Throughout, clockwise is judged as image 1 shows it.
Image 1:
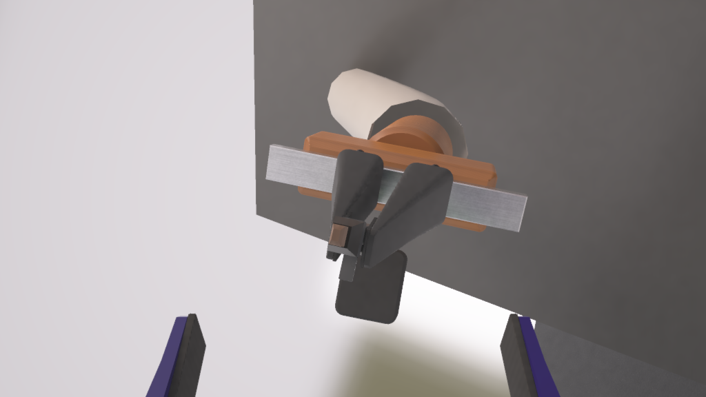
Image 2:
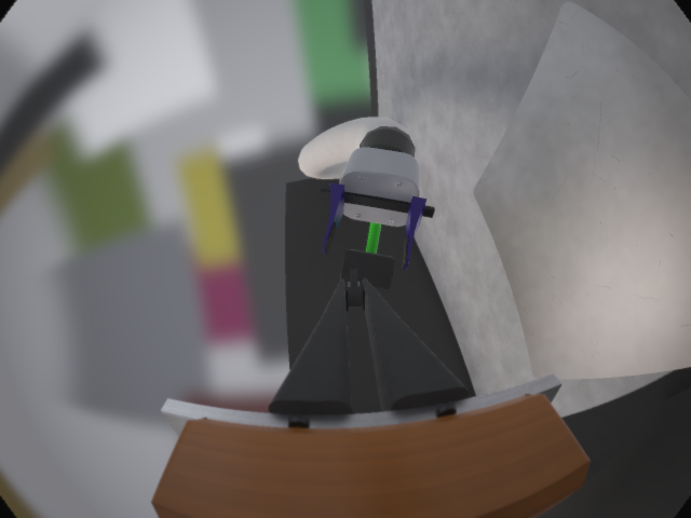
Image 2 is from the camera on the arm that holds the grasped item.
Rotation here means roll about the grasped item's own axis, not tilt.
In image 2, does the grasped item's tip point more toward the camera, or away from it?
away
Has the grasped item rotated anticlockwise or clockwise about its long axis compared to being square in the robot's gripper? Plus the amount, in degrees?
clockwise, 0.1°
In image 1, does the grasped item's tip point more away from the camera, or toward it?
toward
